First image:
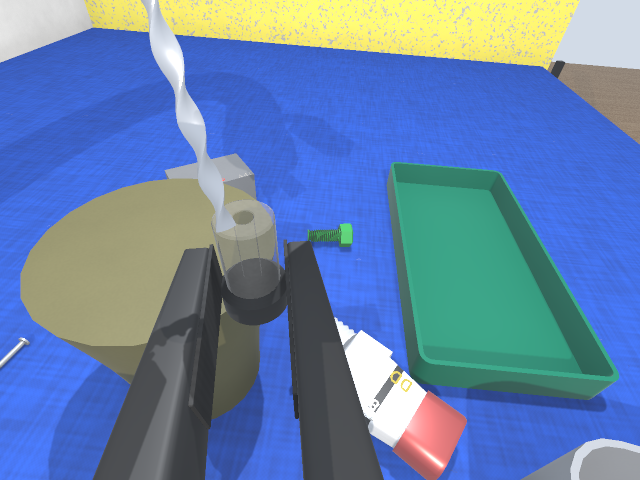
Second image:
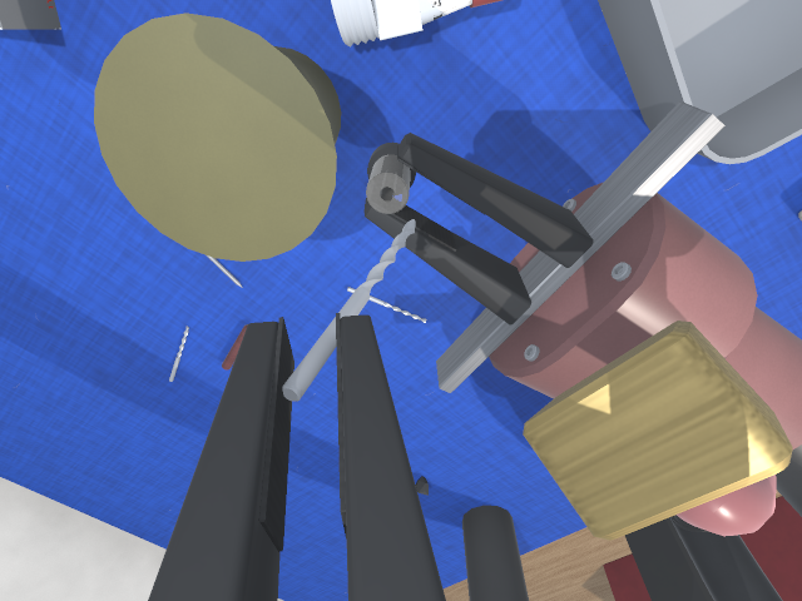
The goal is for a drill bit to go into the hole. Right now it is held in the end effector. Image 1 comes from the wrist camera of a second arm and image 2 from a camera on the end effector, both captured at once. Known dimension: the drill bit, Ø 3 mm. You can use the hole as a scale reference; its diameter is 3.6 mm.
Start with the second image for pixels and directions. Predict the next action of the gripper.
Tilt the drill bit's back end 15° to the right, pivoting on its leading end. Move the drill bit 7.1 mm to the left and 5.0 mm toward the viewer. Then push it straight in.
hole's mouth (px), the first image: (243,217)
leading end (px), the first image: (226,228)
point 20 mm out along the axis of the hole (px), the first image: (222,98)
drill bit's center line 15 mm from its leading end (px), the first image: (189,119)
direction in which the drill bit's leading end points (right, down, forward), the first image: [0.15, 0.85, 0.51]
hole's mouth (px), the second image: (387,194)
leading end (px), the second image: (412,224)
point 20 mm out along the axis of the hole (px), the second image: (380,228)
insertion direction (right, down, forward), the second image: [0.04, -0.56, 0.82]
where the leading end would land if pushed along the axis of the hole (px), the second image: (413,216)
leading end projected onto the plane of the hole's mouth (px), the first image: (231,253)
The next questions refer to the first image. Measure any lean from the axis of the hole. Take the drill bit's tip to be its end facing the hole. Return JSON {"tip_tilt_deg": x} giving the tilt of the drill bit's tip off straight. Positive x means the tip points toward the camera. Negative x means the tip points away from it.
{"tip_tilt_deg": 14}
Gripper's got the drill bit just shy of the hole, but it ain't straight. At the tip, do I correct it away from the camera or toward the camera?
Away
